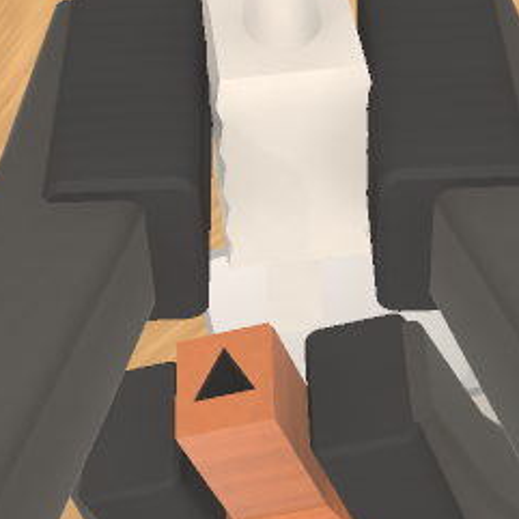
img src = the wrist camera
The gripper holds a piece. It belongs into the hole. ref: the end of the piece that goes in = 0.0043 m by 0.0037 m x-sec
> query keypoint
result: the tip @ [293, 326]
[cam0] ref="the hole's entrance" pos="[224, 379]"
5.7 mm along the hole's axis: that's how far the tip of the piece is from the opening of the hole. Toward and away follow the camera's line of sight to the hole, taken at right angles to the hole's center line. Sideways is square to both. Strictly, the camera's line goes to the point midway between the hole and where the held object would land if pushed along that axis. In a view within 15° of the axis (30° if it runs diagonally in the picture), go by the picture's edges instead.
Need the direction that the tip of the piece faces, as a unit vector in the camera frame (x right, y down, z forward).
[0.04, 0.78, 0.63]
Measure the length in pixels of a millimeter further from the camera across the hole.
9.4
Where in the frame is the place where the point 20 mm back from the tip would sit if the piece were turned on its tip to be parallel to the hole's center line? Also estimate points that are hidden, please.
[210, 173]
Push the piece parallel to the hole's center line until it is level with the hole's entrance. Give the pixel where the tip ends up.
[314, 364]
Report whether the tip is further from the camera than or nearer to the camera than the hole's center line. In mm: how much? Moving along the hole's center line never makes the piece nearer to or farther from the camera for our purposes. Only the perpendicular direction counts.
4 mm nearer
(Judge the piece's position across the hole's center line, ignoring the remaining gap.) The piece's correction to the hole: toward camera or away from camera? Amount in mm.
Away from camera, 4 mm.
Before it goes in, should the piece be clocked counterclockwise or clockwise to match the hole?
clockwise
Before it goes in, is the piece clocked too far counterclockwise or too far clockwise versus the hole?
counterclockwise
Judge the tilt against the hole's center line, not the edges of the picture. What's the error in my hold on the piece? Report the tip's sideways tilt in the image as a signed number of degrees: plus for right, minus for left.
-17°
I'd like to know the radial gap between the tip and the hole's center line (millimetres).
8
